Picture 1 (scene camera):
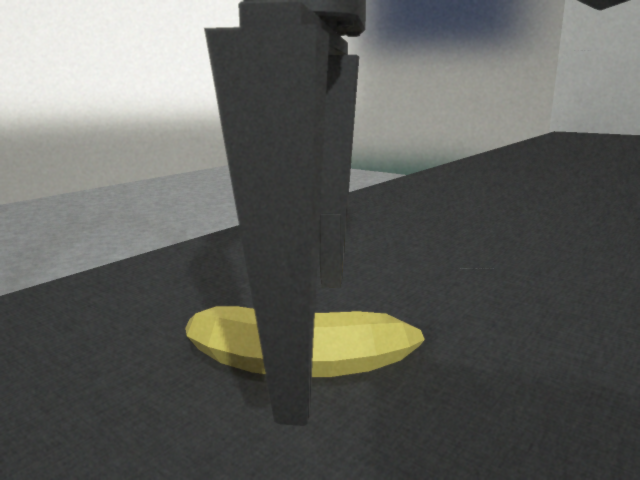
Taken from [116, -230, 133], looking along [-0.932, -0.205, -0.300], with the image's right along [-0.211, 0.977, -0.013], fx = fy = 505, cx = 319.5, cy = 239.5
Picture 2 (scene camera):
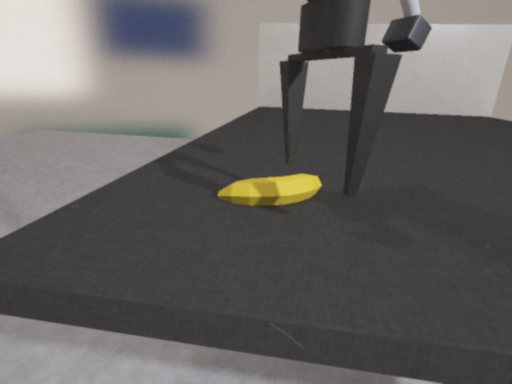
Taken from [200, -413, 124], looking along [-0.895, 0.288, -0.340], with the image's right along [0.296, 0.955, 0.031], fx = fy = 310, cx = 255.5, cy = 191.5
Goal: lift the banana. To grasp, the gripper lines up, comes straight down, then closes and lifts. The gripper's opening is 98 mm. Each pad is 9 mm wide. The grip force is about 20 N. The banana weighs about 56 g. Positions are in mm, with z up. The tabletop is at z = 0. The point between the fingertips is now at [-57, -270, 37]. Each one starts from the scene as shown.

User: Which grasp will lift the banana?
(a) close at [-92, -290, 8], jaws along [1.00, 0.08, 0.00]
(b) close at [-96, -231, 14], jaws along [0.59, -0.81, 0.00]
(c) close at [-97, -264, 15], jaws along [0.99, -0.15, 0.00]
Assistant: (a)

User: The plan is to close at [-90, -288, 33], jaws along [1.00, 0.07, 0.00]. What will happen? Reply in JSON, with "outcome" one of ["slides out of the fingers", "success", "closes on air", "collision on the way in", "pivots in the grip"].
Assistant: {"outcome": "closes on air"}

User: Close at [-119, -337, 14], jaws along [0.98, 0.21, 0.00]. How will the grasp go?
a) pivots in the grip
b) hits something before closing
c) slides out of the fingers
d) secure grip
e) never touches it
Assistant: c

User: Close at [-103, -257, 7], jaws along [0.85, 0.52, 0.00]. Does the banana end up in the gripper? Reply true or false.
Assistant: true

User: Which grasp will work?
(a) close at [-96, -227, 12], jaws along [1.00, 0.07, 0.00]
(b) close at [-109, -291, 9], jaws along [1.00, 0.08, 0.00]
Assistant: (b)
